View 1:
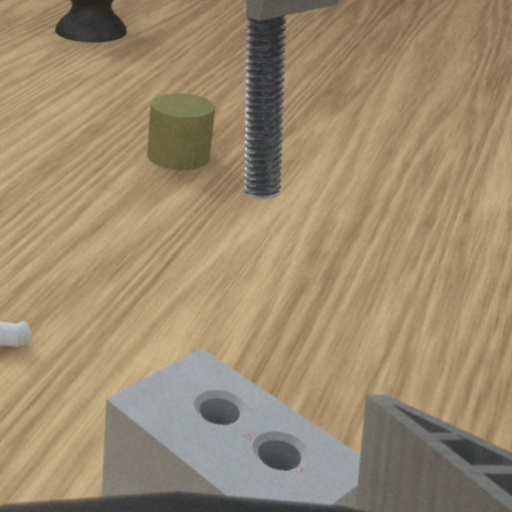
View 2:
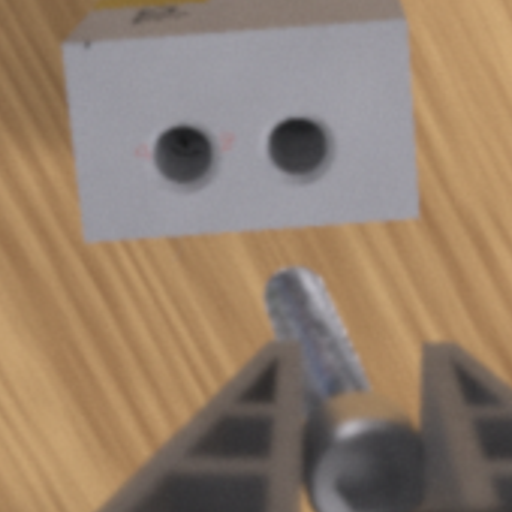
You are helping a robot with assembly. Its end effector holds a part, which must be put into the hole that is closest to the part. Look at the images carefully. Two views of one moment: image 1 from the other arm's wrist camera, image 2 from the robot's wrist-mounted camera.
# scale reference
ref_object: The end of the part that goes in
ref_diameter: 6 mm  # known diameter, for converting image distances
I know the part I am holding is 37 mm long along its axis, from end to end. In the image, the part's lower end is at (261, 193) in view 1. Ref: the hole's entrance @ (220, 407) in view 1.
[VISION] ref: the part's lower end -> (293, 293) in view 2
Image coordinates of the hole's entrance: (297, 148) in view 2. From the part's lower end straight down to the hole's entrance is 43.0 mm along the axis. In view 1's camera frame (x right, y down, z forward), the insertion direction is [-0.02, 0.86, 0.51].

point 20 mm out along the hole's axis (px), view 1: (232, 317)
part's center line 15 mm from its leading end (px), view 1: (264, 100)
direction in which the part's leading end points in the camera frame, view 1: [0.06, 0.92, 0.39]
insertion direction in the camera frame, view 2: [-0.01, -0.22, 0.98]
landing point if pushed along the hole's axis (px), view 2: (297, 171)
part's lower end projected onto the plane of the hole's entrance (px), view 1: (232, 400)
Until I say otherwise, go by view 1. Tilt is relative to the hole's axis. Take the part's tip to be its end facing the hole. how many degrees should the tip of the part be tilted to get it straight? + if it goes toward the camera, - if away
-7°
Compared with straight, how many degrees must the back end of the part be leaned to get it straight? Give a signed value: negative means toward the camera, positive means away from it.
-7°
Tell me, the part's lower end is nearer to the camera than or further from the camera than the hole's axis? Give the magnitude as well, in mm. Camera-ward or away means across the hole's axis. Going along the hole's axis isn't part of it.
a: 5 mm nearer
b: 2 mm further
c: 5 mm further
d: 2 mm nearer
b
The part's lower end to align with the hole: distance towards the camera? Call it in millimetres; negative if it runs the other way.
2
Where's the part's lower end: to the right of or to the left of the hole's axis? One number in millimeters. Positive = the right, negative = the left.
2
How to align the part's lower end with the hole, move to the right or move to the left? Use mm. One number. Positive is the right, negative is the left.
-2
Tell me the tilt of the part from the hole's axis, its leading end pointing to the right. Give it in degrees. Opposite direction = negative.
6
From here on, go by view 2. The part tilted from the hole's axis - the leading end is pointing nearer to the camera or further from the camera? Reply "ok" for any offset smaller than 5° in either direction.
ok
